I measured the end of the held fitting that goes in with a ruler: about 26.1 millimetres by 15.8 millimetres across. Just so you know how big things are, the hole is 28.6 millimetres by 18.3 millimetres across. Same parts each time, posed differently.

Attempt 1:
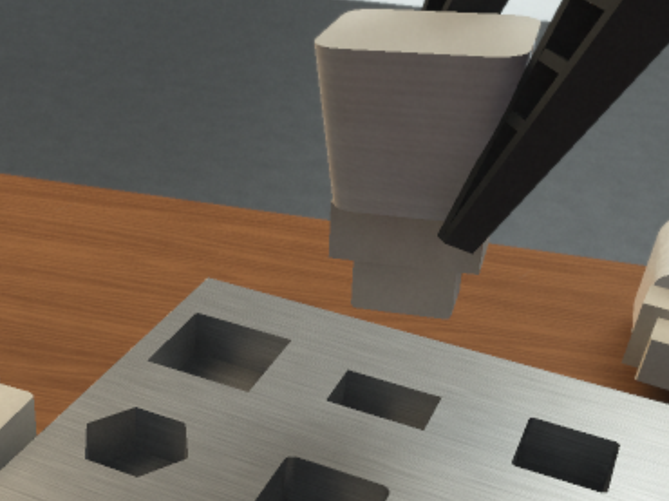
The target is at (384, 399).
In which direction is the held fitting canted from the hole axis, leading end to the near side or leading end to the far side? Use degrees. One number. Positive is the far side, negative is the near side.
-2
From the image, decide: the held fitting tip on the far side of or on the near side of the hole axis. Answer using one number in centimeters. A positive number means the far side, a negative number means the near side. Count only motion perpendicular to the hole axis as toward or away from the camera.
0.36
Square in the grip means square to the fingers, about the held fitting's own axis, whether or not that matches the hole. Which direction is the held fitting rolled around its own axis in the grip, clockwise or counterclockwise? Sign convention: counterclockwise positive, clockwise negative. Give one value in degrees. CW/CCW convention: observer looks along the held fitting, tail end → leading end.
-32
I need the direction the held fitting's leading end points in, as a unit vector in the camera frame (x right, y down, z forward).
[0.02, 0.81, 0.58]

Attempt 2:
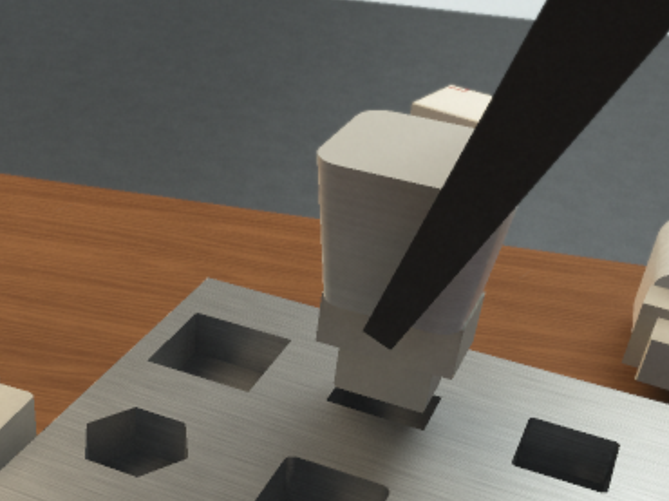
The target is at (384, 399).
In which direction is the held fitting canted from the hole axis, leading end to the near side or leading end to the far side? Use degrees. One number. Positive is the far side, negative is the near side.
0
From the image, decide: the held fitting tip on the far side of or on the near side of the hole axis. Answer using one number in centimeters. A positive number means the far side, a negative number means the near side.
0.00
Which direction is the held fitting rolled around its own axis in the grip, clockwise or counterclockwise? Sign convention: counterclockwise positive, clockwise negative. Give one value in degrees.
0
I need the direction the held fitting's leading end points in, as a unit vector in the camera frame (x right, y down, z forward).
[-0.06, 0.78, 0.62]

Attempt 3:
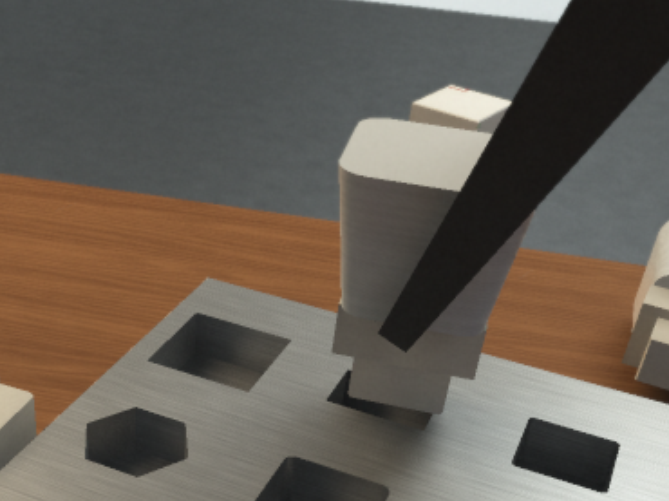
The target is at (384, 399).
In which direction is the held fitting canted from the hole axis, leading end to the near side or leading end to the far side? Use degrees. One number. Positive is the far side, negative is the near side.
-1
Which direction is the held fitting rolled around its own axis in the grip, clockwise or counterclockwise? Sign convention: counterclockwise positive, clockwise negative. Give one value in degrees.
10
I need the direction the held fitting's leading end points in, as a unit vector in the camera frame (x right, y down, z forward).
[-0.06, 0.79, 0.61]

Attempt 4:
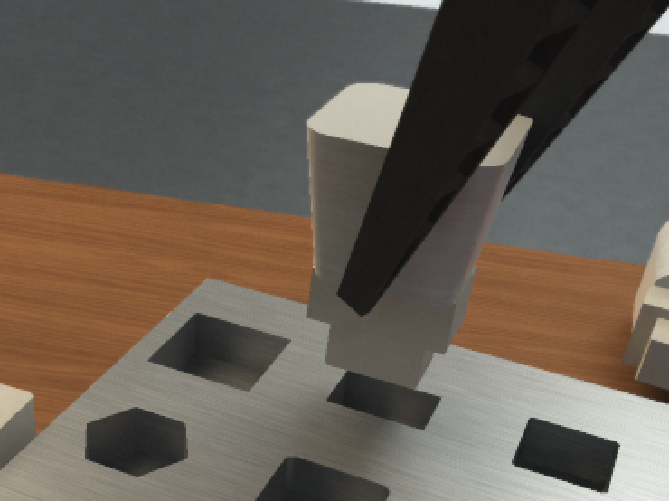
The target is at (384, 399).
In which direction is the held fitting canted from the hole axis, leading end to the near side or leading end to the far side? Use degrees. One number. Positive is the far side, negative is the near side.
0
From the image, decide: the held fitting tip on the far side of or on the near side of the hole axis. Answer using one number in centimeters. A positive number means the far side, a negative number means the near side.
0.09
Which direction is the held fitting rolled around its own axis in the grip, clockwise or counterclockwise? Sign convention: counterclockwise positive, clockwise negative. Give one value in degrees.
15
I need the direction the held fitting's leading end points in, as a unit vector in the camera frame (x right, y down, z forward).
[-0.06, 0.78, 0.62]

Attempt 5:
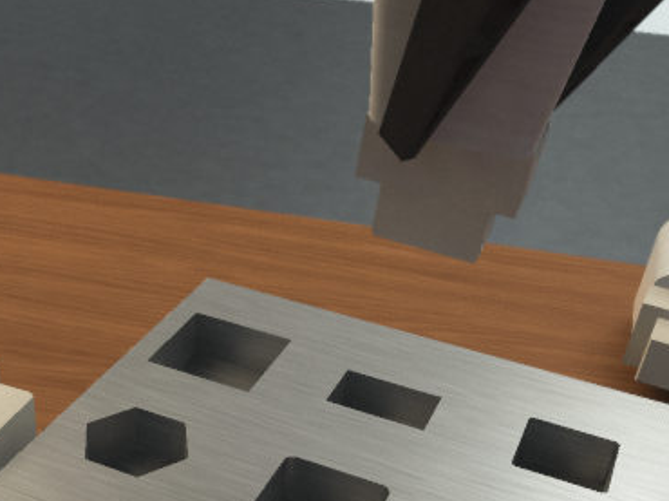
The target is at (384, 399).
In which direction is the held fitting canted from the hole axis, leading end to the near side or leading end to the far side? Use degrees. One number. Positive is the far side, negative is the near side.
2
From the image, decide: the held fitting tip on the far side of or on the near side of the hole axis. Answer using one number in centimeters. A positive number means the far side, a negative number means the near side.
-0.52
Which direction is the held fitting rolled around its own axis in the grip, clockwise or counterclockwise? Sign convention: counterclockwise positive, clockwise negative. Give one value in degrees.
27
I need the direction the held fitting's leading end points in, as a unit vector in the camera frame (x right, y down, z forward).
[-0.10, 0.75, 0.66]

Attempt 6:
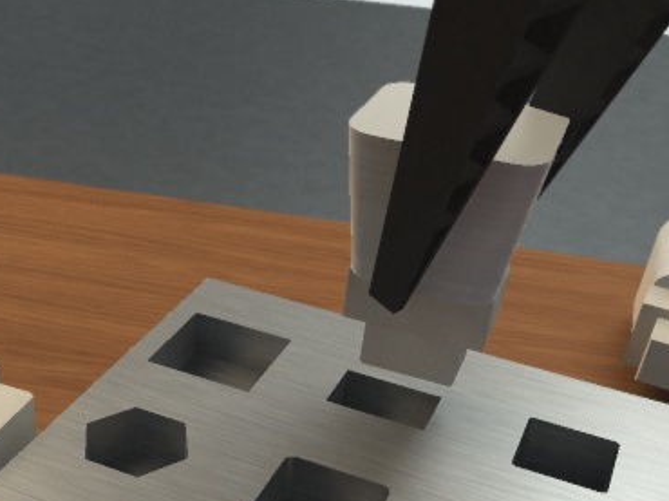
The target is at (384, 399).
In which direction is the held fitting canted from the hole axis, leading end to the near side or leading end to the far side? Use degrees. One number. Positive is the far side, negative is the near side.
0
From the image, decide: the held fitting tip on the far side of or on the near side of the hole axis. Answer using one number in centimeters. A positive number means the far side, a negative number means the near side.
0.50
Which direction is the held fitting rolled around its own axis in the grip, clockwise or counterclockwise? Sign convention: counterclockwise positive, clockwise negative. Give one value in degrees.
20
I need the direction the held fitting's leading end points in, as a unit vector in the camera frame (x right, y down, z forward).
[-0.06, 0.78, 0.62]

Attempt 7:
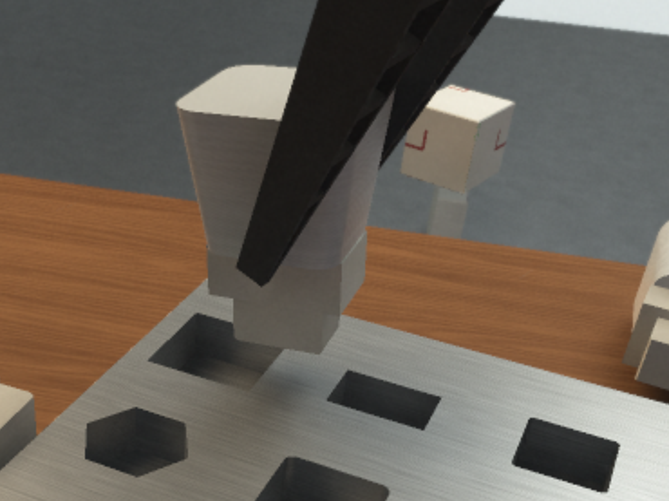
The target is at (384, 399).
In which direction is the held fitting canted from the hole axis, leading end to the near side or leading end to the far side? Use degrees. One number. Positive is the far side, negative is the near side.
-1
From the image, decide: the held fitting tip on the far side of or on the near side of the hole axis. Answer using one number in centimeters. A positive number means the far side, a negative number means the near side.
0.92
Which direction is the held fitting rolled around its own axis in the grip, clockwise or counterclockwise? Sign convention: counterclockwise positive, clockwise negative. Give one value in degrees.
7
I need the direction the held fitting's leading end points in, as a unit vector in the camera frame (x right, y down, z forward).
[0.03, 0.80, 0.59]

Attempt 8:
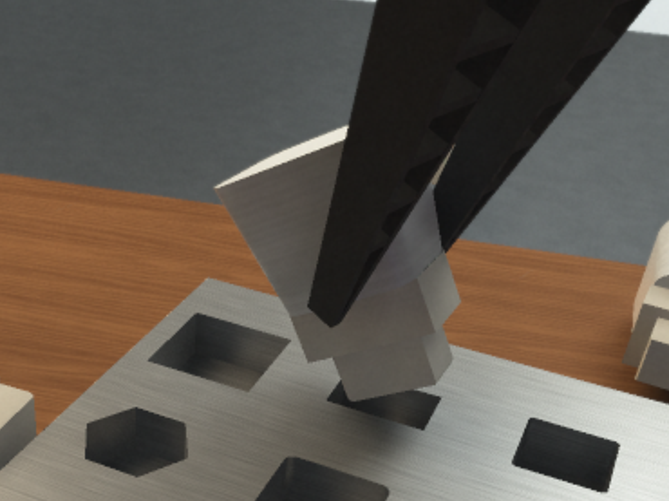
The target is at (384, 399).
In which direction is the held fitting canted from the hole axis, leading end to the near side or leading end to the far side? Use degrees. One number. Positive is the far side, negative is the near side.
-12
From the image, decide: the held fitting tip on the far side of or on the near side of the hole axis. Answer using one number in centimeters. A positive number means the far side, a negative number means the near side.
-0.26
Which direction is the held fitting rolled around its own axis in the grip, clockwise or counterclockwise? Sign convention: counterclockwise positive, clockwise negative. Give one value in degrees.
16
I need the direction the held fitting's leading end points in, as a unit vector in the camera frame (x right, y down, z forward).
[0.38, 0.87, 0.31]
